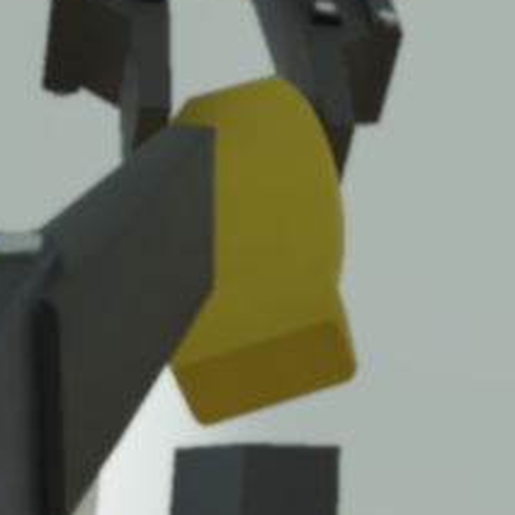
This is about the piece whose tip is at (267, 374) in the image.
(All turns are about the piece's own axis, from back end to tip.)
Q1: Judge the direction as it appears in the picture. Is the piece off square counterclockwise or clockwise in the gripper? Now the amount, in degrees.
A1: counterclockwise, 26°

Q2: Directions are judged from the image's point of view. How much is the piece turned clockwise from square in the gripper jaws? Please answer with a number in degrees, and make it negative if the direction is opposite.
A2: -26

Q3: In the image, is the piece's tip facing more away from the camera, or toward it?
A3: toward
